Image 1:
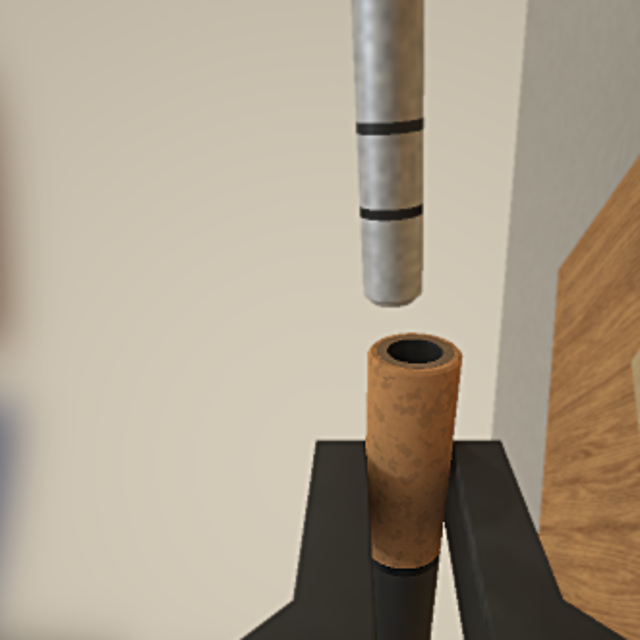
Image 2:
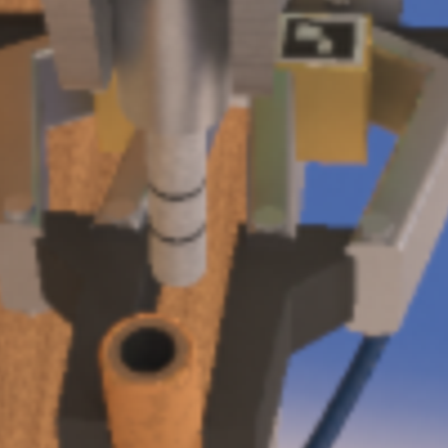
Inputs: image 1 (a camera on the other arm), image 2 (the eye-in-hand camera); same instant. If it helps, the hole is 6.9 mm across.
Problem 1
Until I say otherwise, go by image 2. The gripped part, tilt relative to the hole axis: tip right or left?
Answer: left
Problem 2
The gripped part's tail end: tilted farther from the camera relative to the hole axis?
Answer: no
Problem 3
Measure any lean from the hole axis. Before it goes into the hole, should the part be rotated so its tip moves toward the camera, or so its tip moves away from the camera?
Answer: It should be rotated so its tip moves toward the camera.
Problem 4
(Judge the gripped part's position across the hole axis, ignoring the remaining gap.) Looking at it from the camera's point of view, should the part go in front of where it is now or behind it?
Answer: front
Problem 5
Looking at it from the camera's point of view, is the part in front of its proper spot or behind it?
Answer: behind
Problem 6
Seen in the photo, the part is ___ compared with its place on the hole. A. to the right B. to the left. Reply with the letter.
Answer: A
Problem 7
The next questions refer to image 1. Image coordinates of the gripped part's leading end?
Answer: (393, 300)
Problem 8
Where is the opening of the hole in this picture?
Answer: (415, 351)
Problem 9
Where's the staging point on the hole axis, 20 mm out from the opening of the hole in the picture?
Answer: (426, 176)
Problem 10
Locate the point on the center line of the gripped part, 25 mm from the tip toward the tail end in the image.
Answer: (387, 23)
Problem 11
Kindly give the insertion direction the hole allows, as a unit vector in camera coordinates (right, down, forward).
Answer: [0.01, 0.82, 0.58]
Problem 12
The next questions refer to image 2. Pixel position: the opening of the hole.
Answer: (147, 350)
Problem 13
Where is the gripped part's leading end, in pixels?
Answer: (178, 269)
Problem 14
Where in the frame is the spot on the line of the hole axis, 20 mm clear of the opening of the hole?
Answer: (133, 237)
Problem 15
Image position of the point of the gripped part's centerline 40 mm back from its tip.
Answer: (173, 22)
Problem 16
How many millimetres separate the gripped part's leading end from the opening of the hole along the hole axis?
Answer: 8.6 mm
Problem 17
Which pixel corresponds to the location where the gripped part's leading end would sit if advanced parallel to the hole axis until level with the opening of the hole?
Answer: (183, 316)
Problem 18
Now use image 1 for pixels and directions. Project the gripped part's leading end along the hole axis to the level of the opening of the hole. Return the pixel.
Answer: (389, 371)
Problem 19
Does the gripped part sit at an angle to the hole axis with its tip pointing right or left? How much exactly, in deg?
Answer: right, 4°
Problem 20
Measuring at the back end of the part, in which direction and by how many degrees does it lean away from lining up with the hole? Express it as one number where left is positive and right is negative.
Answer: +4°
